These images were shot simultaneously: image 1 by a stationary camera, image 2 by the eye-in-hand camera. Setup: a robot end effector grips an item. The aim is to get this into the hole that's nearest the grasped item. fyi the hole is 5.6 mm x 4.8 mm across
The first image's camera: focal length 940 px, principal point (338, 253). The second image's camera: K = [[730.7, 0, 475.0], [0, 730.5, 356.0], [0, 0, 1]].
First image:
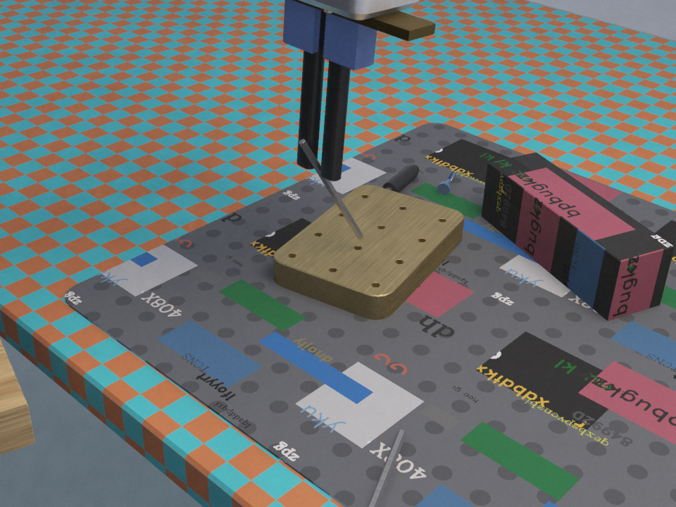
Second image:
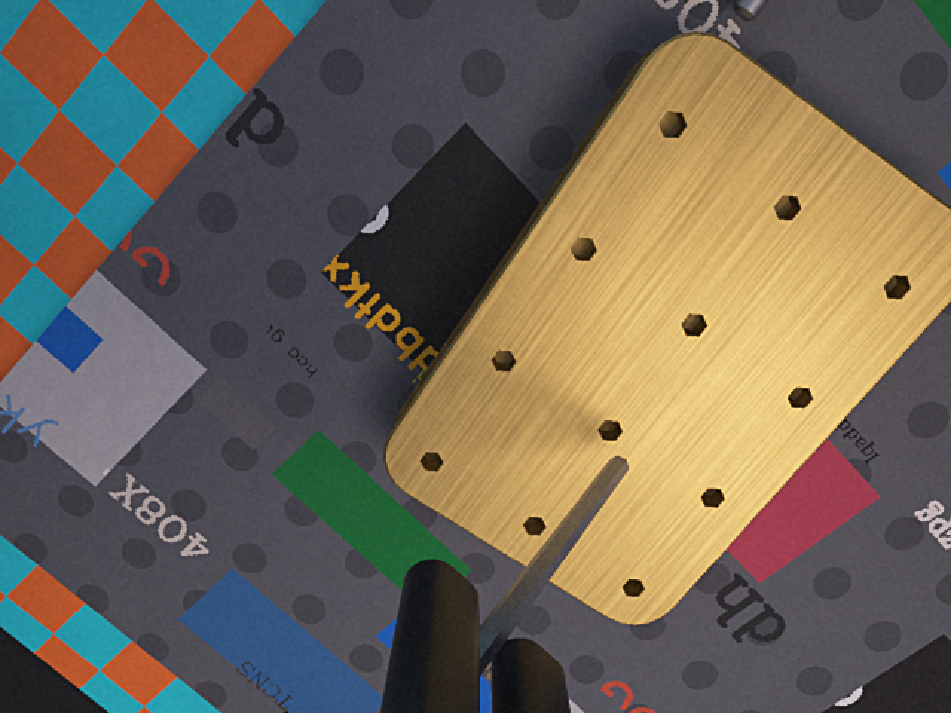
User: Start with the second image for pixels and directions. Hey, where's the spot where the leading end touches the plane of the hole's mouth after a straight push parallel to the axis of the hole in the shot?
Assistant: (614, 445)

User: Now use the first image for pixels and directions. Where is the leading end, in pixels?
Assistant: (360, 237)

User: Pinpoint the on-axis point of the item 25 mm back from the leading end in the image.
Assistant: (343, 209)

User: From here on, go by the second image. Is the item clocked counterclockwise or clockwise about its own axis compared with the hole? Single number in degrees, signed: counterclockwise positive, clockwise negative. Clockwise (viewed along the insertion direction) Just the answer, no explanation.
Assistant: -12

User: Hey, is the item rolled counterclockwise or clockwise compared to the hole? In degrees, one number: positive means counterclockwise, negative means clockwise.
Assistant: -12

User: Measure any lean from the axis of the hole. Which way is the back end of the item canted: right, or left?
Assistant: It's canted left.

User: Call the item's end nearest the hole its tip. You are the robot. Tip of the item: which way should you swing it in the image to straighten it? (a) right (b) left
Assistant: b

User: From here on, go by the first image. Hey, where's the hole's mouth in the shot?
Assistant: (358, 247)

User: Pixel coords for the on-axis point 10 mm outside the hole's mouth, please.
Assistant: (358, 234)

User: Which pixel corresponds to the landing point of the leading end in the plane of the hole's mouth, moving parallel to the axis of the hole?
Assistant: (360, 250)

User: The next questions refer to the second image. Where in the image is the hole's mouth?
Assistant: (610, 430)

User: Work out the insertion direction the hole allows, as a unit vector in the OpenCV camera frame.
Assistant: [0.06, -0.30, 0.95]

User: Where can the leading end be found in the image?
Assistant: (619, 463)

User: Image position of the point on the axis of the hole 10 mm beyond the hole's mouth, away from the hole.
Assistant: (615, 448)

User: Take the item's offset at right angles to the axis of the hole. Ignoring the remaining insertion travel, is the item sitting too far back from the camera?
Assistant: Yes.

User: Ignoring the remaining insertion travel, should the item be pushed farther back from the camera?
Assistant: No.

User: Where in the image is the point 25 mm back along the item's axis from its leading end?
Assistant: (573, 525)

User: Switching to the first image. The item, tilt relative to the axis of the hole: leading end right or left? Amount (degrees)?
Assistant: 27° right

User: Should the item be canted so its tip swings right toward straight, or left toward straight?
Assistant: Left

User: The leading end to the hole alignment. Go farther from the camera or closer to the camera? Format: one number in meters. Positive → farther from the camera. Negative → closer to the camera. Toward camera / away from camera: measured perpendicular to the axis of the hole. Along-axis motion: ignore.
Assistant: 0.003

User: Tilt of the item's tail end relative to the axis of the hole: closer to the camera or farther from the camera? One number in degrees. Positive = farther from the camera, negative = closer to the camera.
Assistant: -10

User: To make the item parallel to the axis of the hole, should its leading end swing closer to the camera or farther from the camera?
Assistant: Closer
